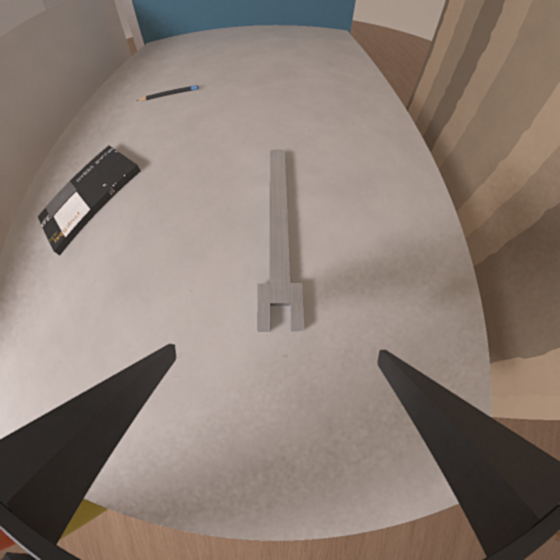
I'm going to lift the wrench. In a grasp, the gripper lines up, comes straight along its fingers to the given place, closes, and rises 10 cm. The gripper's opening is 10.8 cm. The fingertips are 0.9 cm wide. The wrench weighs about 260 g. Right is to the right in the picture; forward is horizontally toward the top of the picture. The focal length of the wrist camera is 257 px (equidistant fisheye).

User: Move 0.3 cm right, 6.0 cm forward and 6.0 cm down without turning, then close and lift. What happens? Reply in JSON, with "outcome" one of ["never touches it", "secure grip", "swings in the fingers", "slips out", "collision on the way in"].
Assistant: {"outcome": "secure grip"}
